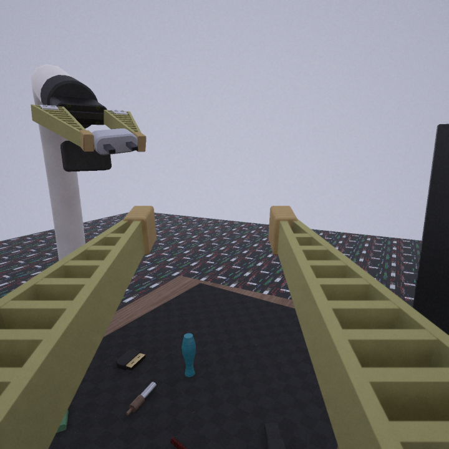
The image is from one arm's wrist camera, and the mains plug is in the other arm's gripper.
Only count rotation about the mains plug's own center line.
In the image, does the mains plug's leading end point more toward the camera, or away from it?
toward

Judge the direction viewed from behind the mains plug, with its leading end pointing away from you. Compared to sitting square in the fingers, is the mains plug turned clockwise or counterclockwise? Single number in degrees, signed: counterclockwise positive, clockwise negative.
-6.8
